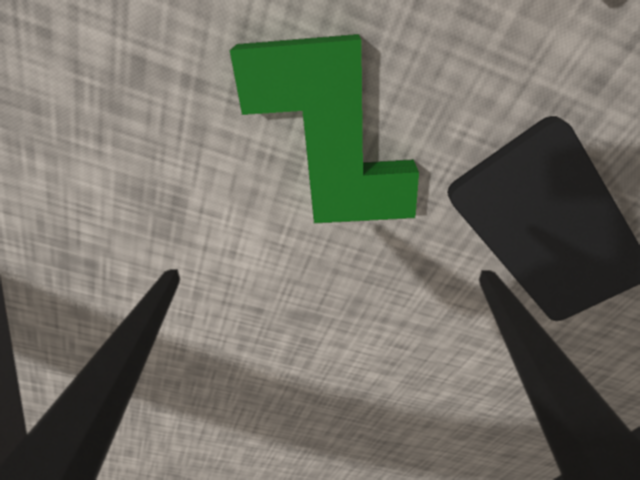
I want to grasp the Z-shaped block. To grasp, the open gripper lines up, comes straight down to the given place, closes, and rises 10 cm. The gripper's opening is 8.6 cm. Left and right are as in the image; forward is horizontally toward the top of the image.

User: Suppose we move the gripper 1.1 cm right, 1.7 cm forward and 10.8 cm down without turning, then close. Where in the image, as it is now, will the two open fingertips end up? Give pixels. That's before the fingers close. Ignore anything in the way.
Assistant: [262, 103] and [439, 102]

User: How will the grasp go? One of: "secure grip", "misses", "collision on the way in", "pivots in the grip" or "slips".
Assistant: collision on the way in
